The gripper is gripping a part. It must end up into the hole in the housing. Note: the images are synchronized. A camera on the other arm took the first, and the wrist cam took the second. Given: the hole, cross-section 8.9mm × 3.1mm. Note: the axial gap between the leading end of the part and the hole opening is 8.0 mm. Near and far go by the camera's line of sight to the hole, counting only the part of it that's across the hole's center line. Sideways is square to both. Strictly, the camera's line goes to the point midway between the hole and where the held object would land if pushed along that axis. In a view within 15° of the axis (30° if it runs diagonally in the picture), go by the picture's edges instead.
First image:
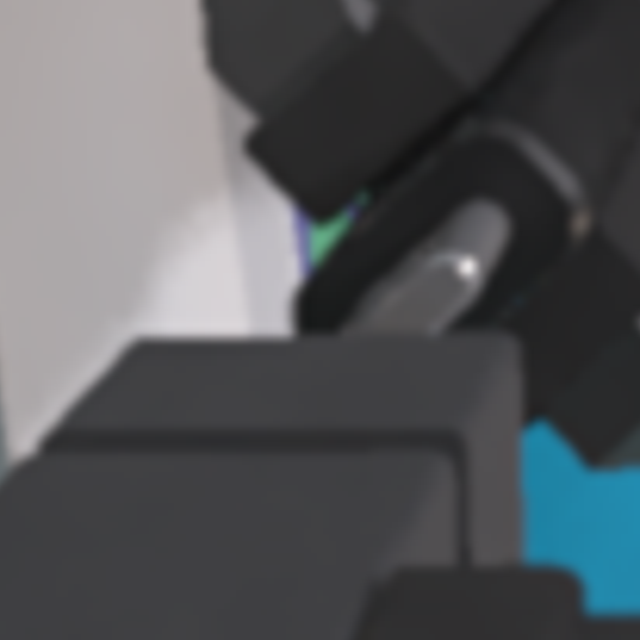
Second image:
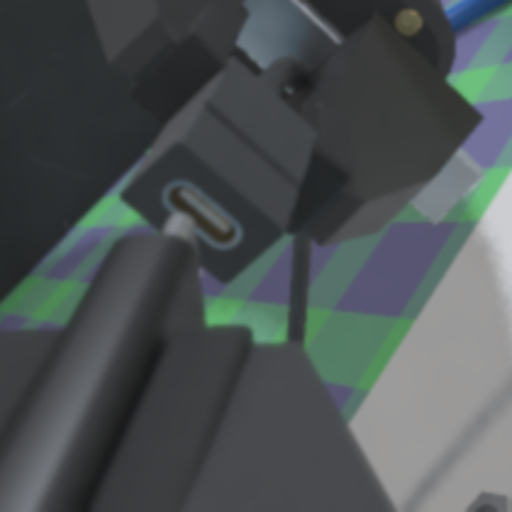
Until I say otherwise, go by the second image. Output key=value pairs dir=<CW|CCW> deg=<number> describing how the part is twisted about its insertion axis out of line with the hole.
dir=CW deg=42.1
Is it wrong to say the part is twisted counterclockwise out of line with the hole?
Yes
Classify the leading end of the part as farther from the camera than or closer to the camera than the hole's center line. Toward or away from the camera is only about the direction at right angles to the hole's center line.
closer
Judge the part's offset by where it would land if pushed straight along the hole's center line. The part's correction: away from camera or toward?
Away from the camera.
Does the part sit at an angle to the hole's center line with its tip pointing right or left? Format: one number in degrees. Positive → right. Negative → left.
-1.5
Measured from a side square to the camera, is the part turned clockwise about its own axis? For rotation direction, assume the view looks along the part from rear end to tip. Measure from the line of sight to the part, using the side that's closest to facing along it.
no
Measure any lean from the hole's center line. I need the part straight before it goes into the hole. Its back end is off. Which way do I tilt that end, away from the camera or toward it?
Toward the camera.
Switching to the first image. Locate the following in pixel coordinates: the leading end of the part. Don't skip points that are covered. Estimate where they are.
[397, 329]
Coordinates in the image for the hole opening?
[325, 454]
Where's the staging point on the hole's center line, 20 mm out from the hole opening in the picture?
[457, 256]
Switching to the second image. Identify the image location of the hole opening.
[202, 215]
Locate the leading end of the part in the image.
[185, 248]
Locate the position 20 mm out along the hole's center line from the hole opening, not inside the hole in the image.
[135, 347]
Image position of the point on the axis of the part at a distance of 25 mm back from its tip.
[81, 473]
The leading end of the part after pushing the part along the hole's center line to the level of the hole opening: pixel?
[208, 202]
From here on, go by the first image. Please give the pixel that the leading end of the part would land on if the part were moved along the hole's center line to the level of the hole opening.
[338, 415]
